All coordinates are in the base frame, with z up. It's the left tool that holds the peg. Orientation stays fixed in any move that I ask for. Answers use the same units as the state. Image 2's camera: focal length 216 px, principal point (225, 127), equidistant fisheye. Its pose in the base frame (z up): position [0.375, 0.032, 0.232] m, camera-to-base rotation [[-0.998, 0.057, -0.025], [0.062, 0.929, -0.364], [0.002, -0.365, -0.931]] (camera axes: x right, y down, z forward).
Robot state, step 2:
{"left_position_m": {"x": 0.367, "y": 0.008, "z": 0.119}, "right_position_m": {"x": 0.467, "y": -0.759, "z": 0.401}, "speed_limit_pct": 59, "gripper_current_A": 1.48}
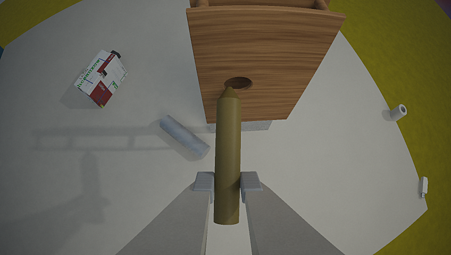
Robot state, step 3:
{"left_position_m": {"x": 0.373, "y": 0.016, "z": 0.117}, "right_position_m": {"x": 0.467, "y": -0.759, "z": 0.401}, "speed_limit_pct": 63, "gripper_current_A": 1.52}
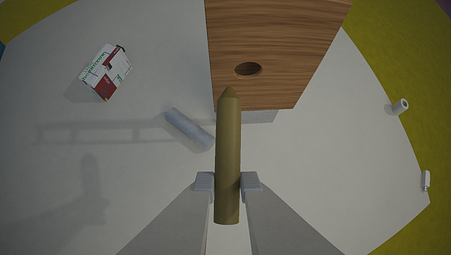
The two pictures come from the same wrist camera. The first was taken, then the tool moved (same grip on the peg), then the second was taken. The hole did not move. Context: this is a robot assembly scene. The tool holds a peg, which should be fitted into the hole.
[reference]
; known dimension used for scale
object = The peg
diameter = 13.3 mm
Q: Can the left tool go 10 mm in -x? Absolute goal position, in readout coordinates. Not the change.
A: {"x": 0.363, "y": 0.016, "z": 0.117}
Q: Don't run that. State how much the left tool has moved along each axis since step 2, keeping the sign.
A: {"x": 0.006, "y": 0.008, "z": -0.002}
